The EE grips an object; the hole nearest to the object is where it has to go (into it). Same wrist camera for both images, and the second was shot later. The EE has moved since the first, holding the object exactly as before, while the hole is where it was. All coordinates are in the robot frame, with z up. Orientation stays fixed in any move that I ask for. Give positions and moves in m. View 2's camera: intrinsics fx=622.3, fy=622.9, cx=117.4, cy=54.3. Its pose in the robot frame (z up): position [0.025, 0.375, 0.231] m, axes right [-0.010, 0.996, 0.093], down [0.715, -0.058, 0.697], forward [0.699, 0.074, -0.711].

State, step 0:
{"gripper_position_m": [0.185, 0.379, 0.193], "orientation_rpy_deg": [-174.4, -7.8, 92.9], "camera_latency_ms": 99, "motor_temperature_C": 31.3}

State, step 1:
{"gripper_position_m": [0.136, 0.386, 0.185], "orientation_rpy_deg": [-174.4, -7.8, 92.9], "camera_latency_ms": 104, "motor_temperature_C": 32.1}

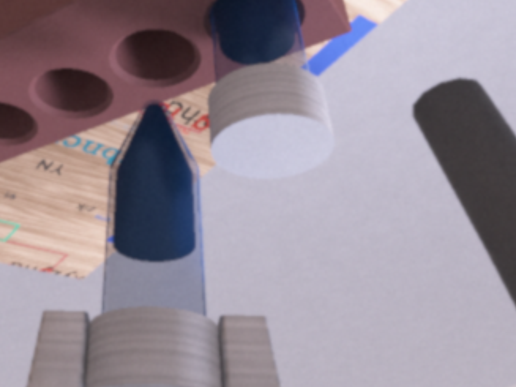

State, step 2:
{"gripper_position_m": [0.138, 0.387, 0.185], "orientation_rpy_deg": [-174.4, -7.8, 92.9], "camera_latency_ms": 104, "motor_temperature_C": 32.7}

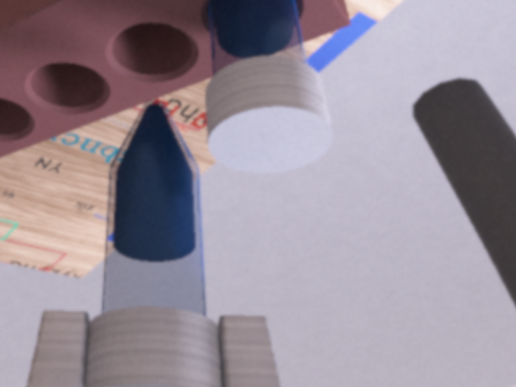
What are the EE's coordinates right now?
[0.138, 0.387, 0.185]
